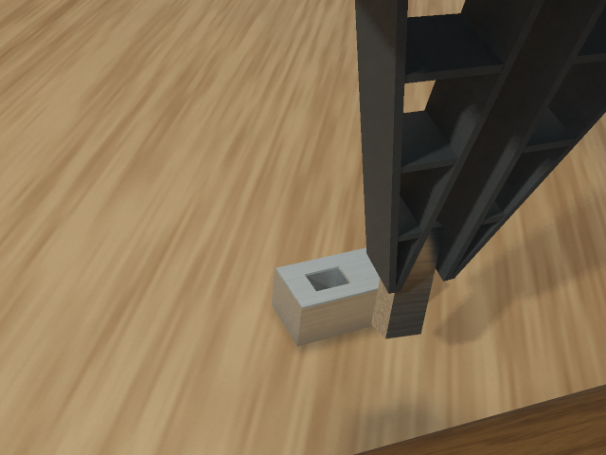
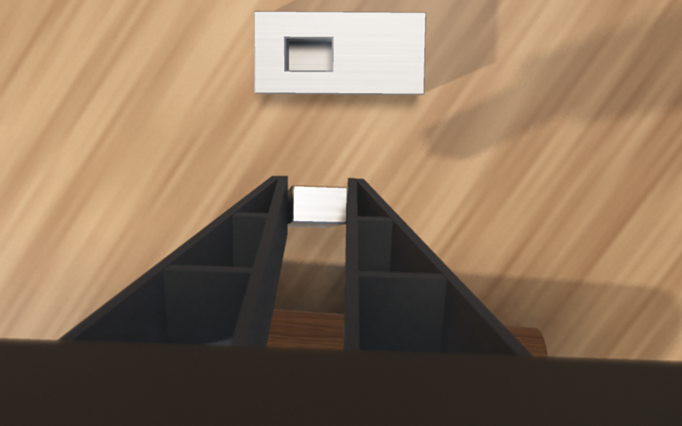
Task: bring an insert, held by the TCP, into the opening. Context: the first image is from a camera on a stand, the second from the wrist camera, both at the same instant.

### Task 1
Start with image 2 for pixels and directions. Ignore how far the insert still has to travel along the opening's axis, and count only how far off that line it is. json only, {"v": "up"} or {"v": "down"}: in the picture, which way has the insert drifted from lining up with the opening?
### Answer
{"v": "down"}

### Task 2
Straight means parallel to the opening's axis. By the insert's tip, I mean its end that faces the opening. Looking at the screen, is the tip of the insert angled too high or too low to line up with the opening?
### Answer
Too low

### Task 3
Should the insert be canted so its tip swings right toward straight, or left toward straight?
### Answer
Right

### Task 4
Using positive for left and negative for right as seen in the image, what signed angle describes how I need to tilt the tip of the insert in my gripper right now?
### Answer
-8°

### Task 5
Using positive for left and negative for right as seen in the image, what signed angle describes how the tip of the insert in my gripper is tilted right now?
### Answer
8°
